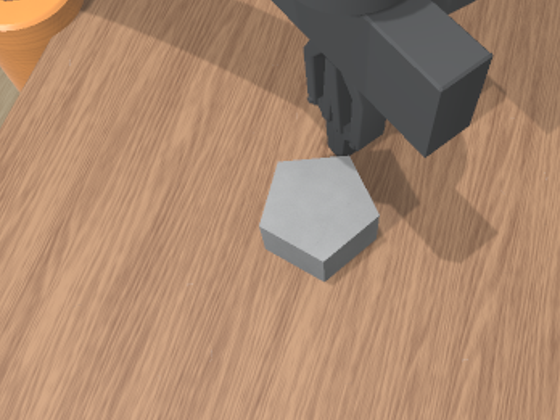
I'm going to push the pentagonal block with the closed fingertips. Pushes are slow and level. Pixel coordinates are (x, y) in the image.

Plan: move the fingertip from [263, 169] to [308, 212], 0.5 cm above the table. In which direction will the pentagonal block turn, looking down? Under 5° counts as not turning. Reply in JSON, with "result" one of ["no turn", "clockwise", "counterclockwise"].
{"result": "no turn"}
